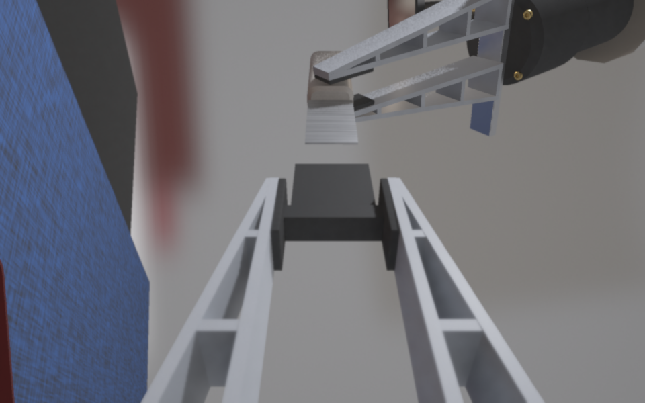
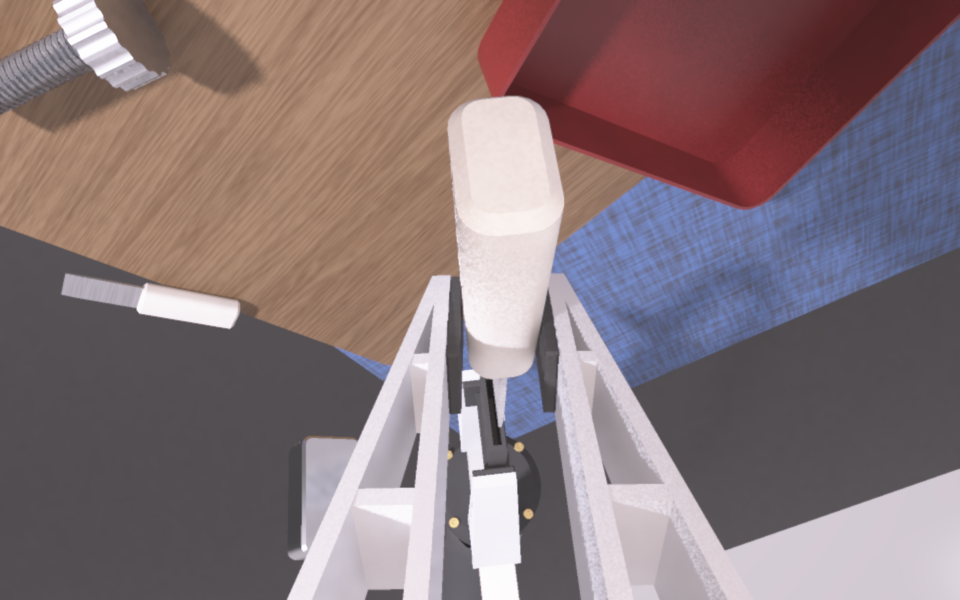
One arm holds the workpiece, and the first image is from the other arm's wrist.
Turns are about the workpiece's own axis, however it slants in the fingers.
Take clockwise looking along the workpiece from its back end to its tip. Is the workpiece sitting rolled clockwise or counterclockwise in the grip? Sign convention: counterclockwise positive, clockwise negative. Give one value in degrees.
+6

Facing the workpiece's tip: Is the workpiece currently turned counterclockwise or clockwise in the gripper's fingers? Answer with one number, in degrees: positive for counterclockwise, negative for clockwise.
-6

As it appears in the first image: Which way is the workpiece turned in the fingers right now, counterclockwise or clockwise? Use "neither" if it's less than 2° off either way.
clockwise

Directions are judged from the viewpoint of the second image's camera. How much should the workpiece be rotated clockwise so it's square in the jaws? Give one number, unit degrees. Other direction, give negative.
+6
